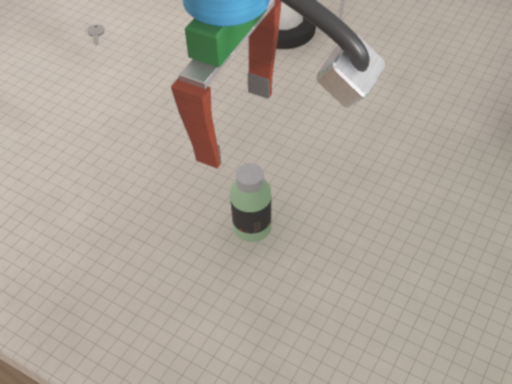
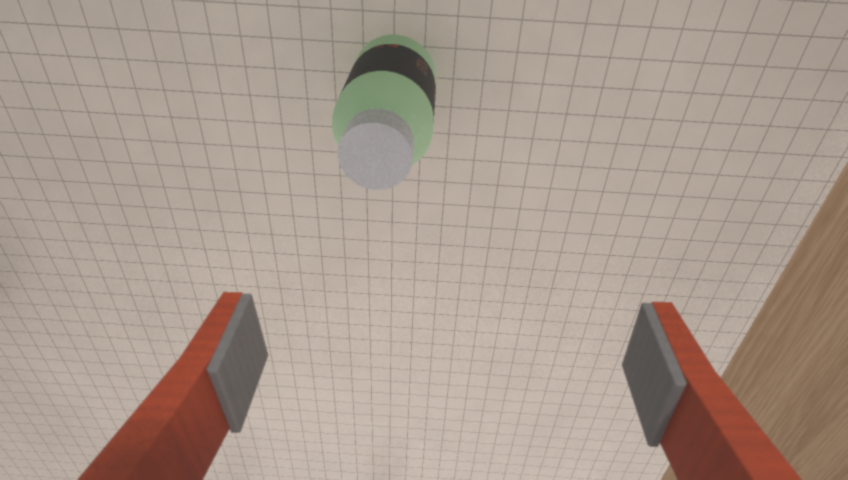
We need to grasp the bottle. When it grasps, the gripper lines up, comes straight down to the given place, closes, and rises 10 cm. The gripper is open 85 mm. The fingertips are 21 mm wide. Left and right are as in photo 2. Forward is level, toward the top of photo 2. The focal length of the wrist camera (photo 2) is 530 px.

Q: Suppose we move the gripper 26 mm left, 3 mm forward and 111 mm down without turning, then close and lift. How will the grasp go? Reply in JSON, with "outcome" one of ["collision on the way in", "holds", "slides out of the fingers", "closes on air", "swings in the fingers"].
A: {"outcome": "holds"}

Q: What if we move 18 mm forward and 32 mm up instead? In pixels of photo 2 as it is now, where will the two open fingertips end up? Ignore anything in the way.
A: (185, 391) and (711, 407)

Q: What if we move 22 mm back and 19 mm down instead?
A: (294, 331) and (593, 339)

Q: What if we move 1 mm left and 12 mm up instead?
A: (242, 364) and (642, 375)

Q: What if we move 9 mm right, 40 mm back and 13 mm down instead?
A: (326, 389) and (616, 398)

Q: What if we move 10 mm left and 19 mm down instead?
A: (245, 271) and (571, 278)
